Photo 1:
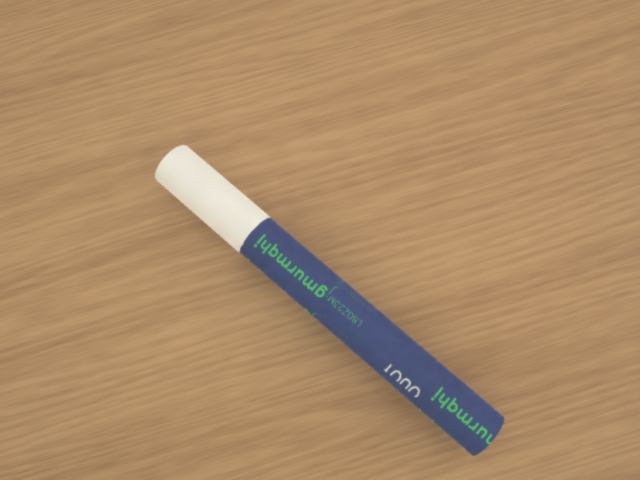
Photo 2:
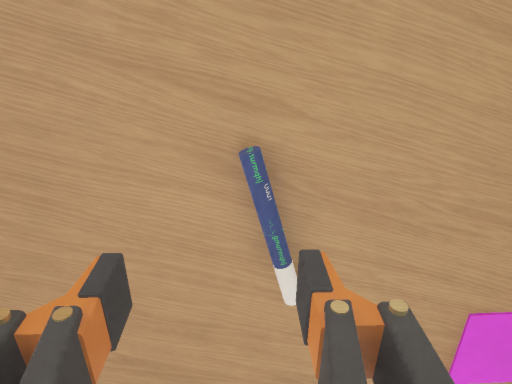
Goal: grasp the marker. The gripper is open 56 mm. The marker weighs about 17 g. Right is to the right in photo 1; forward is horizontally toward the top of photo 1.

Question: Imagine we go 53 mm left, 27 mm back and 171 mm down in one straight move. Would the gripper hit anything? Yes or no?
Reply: Yes
